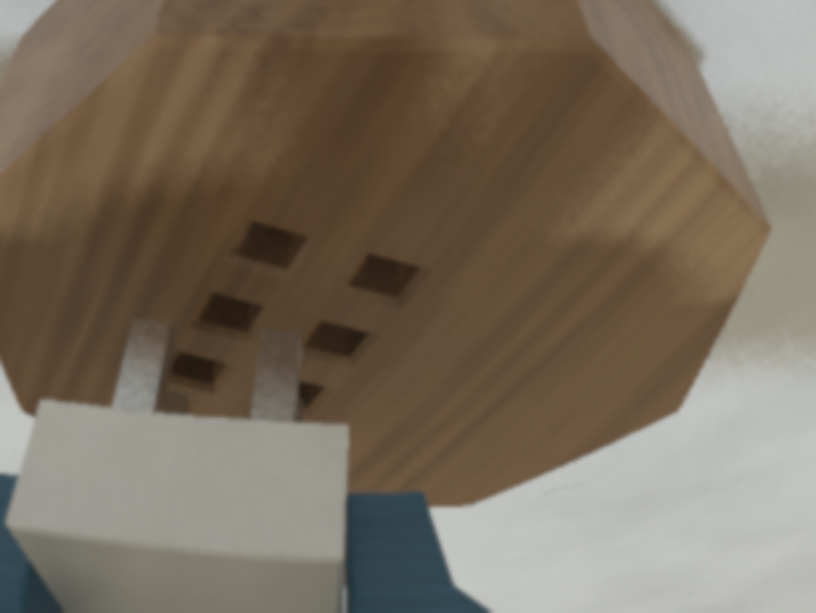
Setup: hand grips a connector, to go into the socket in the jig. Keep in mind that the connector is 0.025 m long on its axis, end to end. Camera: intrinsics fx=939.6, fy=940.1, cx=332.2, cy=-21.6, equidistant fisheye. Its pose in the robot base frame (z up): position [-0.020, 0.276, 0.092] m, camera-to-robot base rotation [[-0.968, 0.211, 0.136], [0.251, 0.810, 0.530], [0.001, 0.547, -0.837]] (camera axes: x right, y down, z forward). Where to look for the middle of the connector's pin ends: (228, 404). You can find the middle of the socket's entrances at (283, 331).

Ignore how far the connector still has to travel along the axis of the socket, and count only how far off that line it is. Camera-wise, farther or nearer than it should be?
Farther
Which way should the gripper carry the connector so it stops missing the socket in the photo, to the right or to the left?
It should carry it to the right.
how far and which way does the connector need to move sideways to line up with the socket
5.3 mm right
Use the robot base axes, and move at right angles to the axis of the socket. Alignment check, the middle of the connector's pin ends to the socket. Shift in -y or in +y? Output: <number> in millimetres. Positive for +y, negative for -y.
-0.6
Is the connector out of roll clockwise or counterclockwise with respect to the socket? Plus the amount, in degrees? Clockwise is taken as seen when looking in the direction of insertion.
counterclockwise, 23.2 degrees
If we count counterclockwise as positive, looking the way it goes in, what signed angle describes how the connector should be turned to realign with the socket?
-23.2°
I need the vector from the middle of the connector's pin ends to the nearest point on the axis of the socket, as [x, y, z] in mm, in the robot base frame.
[-5.9, -0.6, 0.0]
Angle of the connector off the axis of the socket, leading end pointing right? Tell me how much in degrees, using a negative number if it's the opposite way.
2.8
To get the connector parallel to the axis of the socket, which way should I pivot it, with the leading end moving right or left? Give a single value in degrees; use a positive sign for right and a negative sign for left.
-2.8
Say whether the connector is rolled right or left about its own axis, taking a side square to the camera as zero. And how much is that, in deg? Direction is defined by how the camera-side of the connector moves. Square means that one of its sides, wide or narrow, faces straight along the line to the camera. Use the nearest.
left, 8.8 degrees
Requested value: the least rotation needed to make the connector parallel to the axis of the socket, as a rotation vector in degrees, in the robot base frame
[-2, -2, 0]
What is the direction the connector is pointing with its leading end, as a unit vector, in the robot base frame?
[-0.04, 0.03, -1.00]
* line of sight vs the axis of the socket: 54.7 degrees
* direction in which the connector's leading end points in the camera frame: [0.05, -0.53, 0.85]
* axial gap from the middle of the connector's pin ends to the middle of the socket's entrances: 8.0 mm
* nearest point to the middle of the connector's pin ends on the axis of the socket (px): (281, 395)
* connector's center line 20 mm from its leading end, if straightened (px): (214, 583)
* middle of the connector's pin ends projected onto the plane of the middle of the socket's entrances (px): (233, 342)
